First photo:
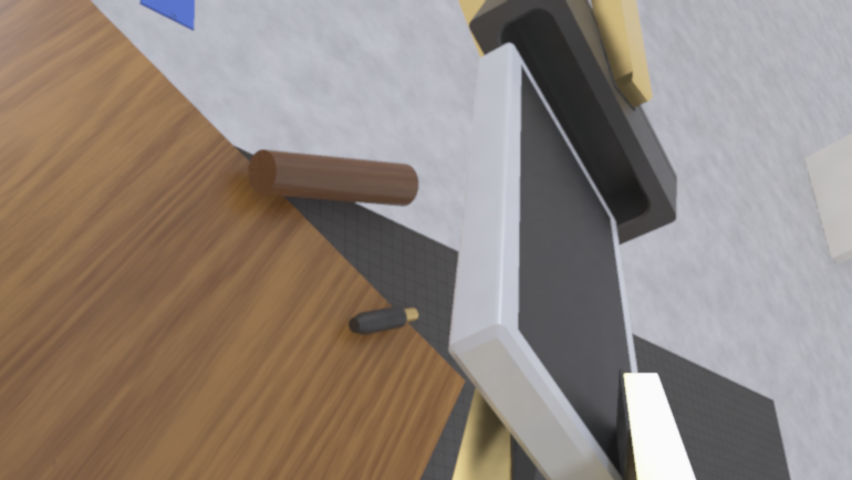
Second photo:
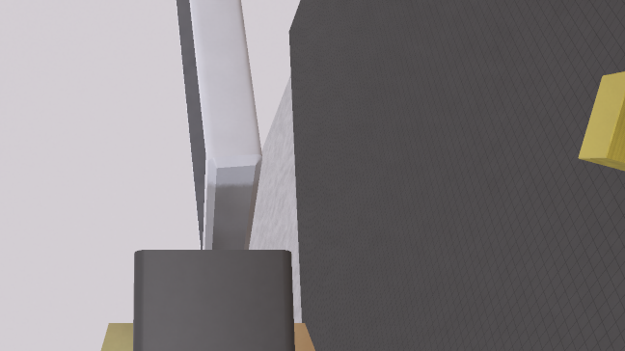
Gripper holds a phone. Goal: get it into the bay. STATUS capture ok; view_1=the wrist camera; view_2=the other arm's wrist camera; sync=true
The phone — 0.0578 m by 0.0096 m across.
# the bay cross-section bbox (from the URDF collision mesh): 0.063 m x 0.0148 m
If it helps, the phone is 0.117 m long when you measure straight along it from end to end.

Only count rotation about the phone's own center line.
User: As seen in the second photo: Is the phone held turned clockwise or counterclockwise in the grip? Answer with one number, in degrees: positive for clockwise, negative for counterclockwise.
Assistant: +29
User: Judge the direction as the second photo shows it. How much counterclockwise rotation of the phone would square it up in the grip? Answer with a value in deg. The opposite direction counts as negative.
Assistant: +29
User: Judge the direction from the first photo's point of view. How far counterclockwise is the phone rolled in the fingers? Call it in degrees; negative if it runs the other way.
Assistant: +29
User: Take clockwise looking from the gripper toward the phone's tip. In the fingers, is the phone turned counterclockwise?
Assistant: Yes
